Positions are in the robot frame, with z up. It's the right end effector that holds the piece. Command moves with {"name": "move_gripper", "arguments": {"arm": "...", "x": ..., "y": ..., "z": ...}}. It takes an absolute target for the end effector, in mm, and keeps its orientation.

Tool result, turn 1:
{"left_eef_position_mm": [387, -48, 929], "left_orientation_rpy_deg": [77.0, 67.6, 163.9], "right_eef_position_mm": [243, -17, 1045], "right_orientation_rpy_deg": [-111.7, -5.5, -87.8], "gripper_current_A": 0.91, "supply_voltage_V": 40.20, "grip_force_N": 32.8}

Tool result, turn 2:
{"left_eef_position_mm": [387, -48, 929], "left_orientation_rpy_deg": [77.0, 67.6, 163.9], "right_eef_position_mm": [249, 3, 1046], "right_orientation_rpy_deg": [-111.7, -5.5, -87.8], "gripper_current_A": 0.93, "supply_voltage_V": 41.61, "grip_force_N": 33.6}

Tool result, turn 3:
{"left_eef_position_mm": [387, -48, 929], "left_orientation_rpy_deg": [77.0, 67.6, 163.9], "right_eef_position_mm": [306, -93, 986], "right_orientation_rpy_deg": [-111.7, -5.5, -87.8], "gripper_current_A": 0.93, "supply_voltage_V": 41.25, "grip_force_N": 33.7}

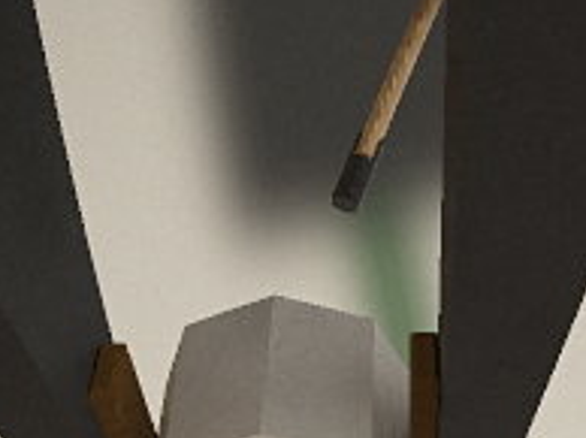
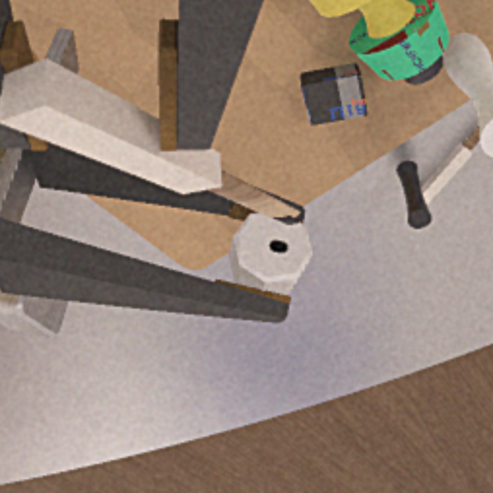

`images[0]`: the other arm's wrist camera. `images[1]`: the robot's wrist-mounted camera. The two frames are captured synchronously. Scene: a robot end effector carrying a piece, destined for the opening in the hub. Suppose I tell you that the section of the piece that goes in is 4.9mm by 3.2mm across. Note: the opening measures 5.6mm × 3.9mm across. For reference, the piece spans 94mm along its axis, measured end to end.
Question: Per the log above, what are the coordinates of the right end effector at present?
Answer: [306, -93, 986]

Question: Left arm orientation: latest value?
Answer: [77.0, 67.6, 163.9]
